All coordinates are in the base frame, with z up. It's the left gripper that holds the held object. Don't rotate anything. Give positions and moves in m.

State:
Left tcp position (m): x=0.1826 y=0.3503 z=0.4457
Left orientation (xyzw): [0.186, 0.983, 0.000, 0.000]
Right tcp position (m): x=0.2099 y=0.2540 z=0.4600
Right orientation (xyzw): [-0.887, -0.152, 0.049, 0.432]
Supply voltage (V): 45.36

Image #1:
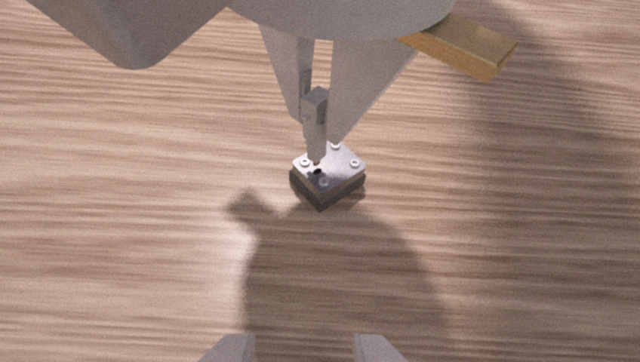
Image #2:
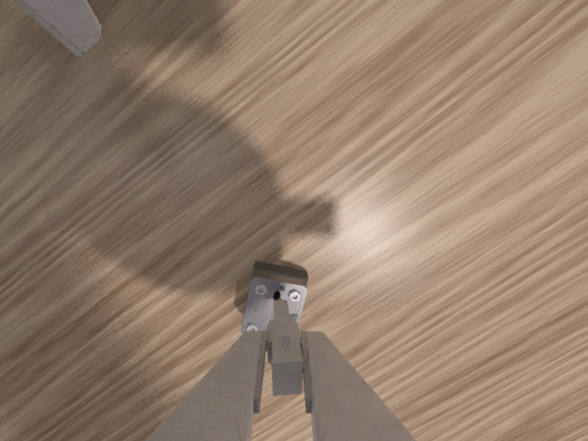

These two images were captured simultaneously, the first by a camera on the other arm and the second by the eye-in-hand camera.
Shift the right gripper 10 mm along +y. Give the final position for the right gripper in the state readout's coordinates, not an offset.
x=0.2099 y=0.2640 z=0.4600
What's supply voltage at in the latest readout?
45.36 V
